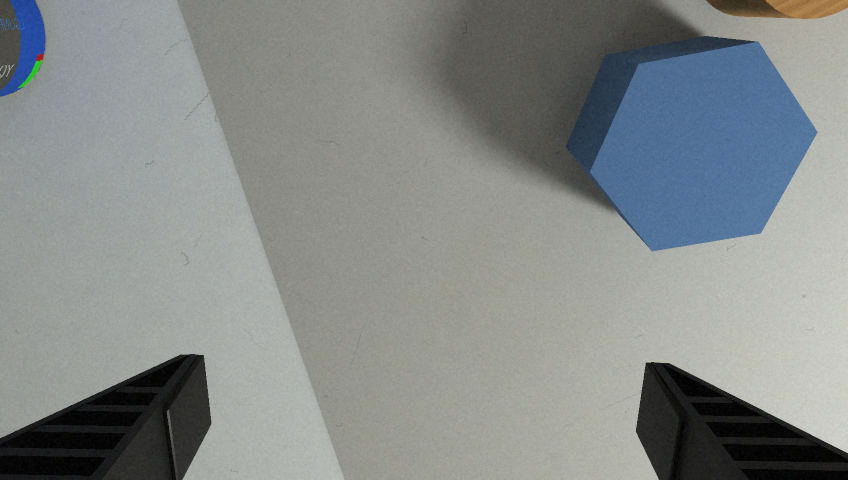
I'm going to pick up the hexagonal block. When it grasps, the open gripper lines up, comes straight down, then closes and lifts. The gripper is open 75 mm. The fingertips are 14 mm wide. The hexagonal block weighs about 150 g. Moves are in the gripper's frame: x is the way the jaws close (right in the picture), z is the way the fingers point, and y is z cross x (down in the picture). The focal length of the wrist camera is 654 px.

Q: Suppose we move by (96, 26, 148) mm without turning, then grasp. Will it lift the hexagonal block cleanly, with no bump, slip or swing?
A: No.

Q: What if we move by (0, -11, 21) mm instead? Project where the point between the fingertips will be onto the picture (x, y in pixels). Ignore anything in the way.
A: (425, 285)

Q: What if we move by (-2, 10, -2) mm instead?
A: (411, 449)

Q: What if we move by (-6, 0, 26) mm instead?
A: (394, 323)

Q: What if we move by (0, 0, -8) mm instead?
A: (423, 421)
